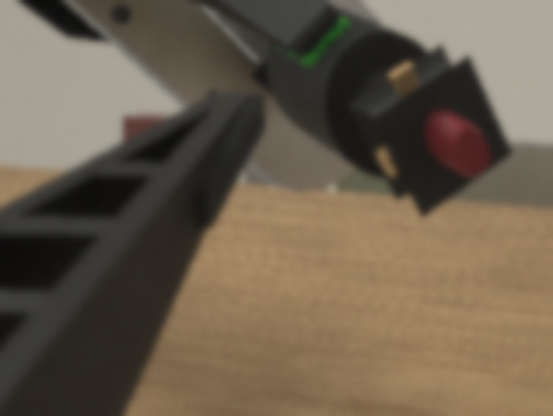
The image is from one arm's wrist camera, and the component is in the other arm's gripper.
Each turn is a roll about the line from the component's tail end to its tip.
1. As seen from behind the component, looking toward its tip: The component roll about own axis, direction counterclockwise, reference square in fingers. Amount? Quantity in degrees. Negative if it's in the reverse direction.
16
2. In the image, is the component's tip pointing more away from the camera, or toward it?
Toward
